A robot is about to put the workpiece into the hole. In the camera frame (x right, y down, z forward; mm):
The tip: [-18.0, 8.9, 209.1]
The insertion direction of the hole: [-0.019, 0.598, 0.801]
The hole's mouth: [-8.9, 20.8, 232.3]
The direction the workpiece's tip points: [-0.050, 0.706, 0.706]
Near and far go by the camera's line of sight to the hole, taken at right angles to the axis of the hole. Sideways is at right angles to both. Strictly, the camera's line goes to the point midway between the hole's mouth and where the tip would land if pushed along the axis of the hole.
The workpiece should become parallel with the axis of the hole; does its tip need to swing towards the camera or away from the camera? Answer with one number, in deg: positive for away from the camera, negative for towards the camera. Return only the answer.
8
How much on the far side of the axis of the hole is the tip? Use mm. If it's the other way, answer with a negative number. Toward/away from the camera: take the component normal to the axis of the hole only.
-3
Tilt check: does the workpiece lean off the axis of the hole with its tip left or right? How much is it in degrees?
Left, 2°
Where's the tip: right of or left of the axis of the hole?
Left
